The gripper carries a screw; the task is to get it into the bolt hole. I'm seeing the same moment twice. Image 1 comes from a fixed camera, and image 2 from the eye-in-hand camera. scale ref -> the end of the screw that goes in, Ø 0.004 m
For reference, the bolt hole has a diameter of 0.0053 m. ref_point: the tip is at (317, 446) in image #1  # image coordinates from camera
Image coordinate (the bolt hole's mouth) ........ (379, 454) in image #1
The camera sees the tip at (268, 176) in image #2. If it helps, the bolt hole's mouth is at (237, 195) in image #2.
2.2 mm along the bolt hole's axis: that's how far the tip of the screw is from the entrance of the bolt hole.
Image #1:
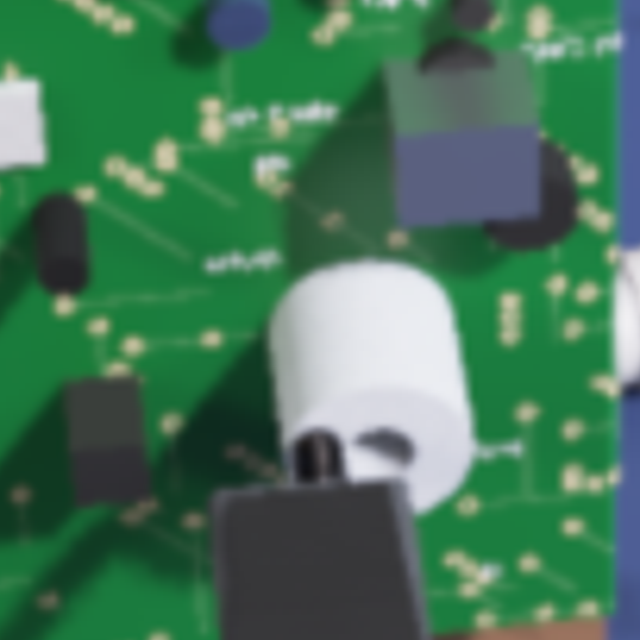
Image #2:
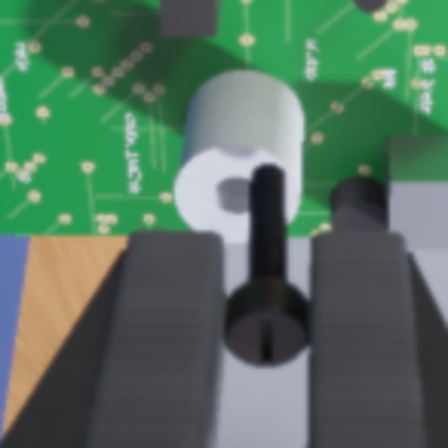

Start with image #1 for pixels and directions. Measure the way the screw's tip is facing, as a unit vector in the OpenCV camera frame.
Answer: [-0.17, -0.64, 0.74]
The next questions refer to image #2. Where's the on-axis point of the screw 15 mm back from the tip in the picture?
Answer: (267, 285)
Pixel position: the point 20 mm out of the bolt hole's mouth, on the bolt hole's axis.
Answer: (221, 346)
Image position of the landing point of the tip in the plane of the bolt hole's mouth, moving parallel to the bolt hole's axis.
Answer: (269, 162)
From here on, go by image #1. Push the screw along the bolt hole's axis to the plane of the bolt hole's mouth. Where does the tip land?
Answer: (314, 425)
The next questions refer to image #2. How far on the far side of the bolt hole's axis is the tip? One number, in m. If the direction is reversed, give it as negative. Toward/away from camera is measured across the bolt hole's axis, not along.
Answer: -0.0049
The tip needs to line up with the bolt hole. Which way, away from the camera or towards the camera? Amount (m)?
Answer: 0.0049 m away
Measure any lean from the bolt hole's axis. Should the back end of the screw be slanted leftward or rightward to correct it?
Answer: It should be slanted leftward.
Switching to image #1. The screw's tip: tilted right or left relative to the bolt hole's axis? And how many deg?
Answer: Unclear from this view: somewhere between 17 deg left and 11 deg right. A closer look or another angle would help.
